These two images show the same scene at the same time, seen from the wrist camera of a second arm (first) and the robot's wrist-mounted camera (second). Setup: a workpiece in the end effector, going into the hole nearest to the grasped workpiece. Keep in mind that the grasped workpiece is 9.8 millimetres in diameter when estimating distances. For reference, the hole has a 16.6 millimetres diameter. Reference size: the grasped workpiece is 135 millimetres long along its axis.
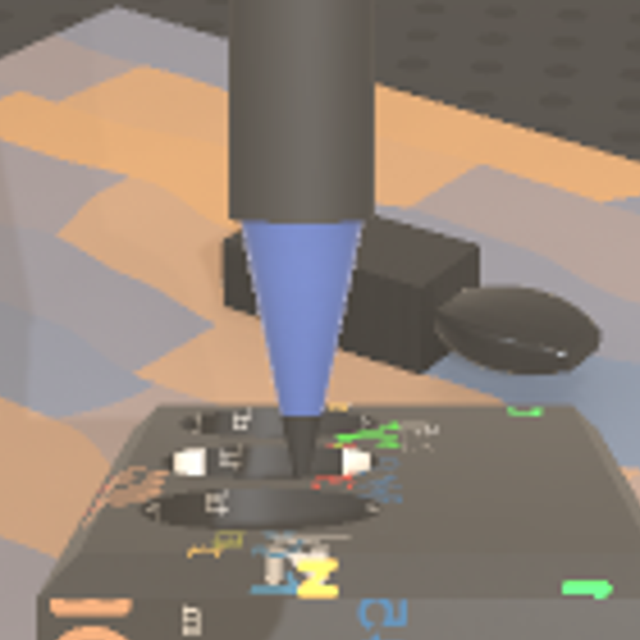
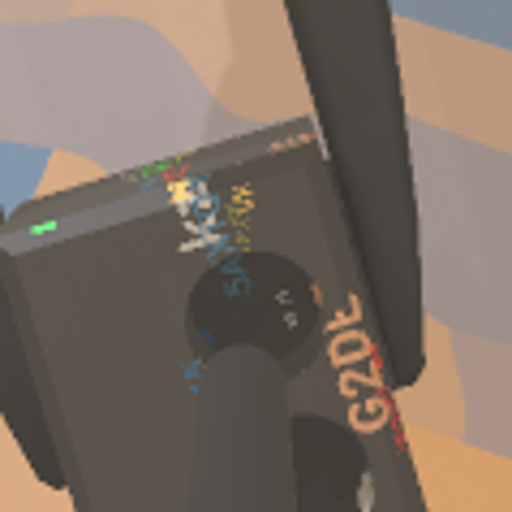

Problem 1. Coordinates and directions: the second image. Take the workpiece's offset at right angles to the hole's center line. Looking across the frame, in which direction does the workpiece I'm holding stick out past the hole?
To the left.

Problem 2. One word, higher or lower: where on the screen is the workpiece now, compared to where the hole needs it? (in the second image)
lower

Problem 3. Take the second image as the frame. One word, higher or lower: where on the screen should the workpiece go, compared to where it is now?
higher

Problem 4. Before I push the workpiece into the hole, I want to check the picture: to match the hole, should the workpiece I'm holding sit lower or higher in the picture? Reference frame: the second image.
higher
